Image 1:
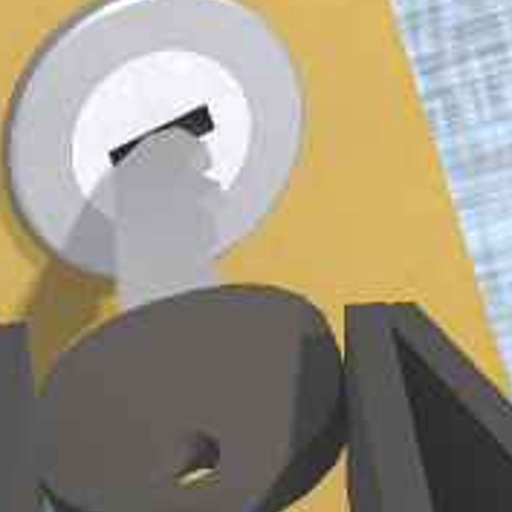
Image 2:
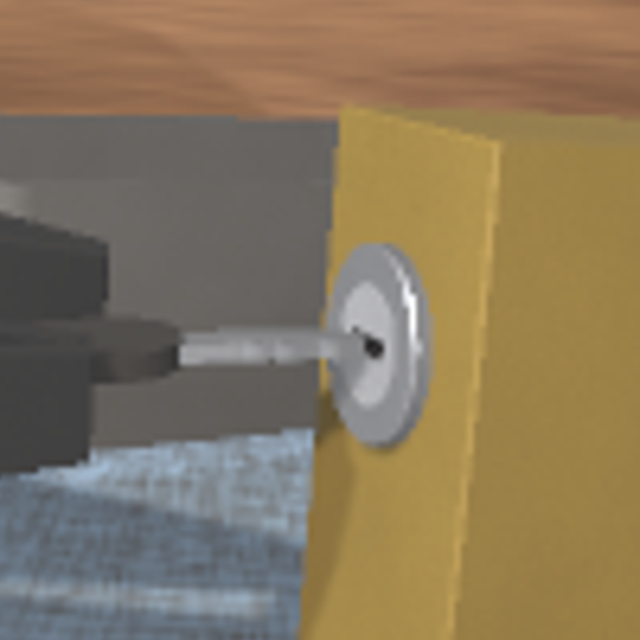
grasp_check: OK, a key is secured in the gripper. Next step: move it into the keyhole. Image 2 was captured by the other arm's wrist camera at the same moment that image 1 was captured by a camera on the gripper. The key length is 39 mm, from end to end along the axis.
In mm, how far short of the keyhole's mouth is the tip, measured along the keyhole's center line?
0.6 mm
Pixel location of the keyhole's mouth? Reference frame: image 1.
(161, 140)
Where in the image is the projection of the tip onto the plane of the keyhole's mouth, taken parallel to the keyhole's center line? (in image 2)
(367, 344)
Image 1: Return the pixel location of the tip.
(166, 141)
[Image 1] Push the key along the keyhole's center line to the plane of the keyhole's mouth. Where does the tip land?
(163, 139)
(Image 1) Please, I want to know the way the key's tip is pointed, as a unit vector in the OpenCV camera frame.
[-0.01, -0.61, 0.79]
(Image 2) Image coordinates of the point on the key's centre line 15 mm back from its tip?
(225, 347)
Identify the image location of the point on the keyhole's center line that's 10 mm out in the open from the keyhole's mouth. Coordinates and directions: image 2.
(283, 346)
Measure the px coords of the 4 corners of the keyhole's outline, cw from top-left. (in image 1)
(107, 151), (205, 102), (215, 129), (117, 178)
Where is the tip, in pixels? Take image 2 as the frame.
(362, 344)
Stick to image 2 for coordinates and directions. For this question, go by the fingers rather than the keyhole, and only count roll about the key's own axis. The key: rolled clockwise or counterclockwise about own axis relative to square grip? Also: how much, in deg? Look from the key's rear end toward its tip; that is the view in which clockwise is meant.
15° counterclockwise
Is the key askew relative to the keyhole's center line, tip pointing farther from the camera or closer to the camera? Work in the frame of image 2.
closer
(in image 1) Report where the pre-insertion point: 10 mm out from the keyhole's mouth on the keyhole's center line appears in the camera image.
(214, 192)
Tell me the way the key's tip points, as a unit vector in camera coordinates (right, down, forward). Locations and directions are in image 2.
[1.00, -0.02, 0.02]
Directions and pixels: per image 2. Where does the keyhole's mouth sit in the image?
(366, 344)
